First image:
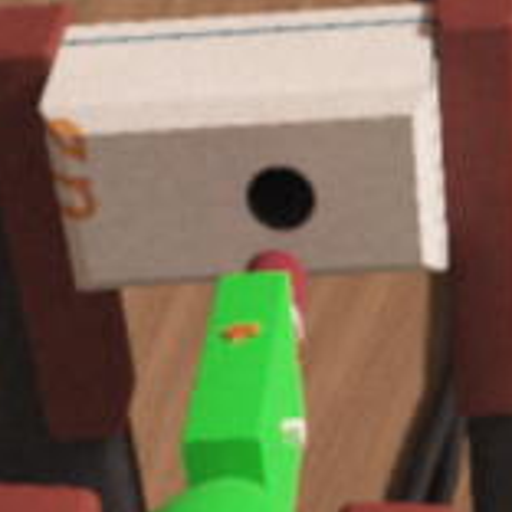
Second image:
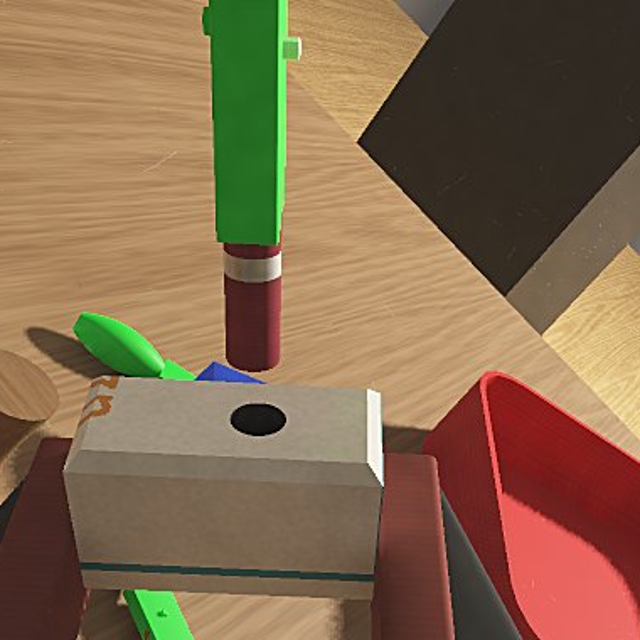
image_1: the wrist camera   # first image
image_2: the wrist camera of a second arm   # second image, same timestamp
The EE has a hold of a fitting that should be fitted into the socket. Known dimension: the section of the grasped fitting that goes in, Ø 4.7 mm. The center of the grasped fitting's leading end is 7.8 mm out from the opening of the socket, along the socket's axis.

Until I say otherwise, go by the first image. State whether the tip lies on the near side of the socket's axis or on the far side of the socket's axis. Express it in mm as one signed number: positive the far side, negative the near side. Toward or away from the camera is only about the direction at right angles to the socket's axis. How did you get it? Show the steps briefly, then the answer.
The first image: tip at [275, 278], socket at [280, 198]
The second image: tip at [253, 360], socket at [258, 419]
Let g be the gap along the axis, d the offset away from the first image's camera, and s the offset to the right in the first image
s ≈ 0.3 mm
In the first image it looks 5.5 mm out along the axis: 0.45 g + 0.89 d = 5.5
In the second image it looks 5.0 mm out along the axis: 0.81 g - 0.56 d - 0.17 s = 5.0
Solving: g = 7.8 mm, d = 2.2 mm
Answer: 2.2
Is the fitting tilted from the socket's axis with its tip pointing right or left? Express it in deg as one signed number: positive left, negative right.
-1
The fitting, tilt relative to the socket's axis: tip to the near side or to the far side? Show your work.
If it were straight, the fitting would be seen about 29° from end-on
It's seen about 23° from end-on
Its tail end leans 29 - 23 = 6° to the near side, so its tip points to the far side
Answer: Far side
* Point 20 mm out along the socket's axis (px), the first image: [263, 338]
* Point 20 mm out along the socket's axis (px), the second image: [255, 210]
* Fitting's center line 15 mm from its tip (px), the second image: [251, 180]
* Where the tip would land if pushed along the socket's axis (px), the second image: [254, 433]
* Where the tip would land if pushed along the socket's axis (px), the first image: [281, 227]
